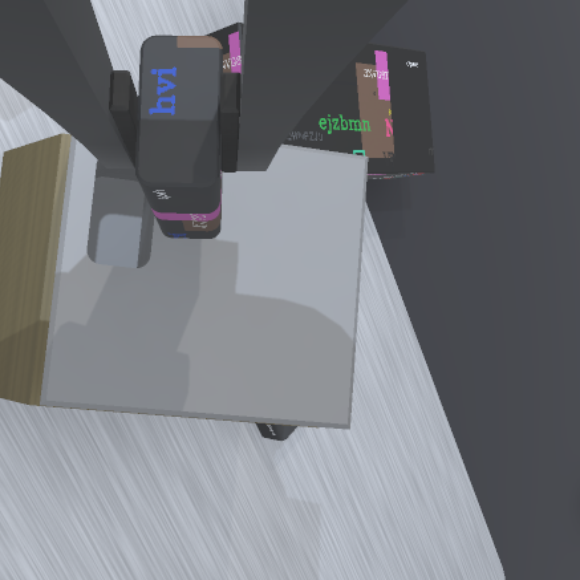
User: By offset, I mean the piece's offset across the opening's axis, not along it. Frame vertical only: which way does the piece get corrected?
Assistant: Toward the bottom
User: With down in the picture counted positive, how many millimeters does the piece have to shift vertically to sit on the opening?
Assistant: 3.7 mm
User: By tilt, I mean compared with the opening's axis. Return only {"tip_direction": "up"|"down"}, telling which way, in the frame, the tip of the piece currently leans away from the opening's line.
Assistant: {"tip_direction": "down"}
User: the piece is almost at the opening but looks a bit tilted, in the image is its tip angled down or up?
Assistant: its tip is angled down.
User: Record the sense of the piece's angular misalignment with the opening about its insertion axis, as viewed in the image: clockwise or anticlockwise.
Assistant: anticlockwise
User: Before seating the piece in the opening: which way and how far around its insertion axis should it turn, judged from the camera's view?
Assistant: clockwise 4°
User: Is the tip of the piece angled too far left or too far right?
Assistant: Too far right
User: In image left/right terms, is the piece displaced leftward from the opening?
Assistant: No
